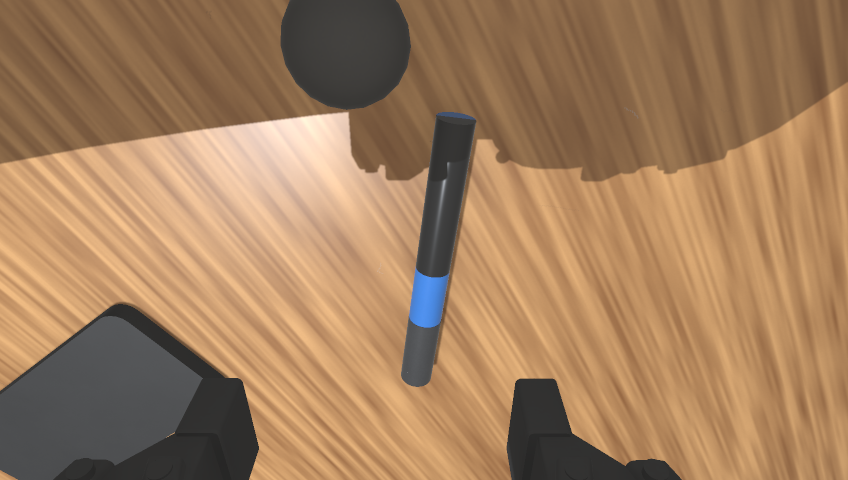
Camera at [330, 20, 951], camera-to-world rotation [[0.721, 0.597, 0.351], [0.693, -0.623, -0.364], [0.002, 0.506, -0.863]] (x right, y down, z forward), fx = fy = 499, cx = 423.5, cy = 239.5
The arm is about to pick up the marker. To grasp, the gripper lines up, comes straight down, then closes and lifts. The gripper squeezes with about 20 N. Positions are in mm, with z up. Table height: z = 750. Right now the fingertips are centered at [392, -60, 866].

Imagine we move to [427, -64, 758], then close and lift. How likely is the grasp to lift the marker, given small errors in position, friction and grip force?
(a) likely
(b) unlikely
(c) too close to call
c

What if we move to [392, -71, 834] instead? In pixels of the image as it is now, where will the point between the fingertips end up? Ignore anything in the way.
[365, 349]

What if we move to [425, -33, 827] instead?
[523, 321]

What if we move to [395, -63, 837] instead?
[386, 347]
